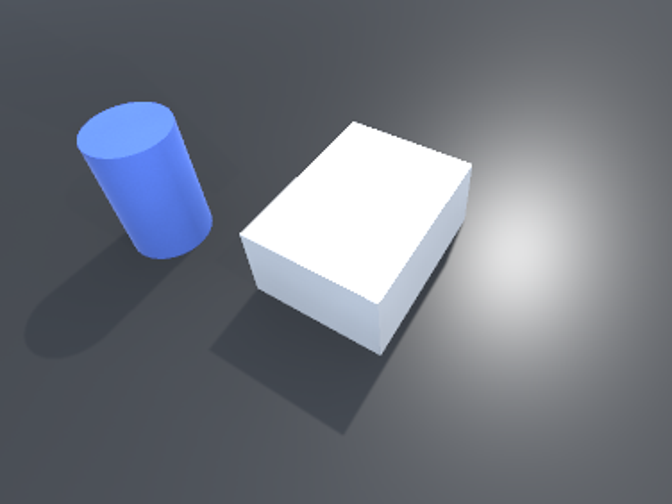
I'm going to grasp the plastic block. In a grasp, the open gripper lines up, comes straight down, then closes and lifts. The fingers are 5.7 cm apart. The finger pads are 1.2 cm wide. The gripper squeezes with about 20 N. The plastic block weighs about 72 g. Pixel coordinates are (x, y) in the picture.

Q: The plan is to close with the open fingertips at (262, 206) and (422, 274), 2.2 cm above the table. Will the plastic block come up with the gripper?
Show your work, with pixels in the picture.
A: Way in: clear.
The fingers overlap it by 0.6 cm from their tips.
Width at the pads: 4.7 cm
Once gripped, the pads press on it head-on.
Weight: about 72 g
Center of mass: (365, 225), 1.4 cm horizontally from the middle of where it's gripped
The pads can hold that.
Answer: Yes.
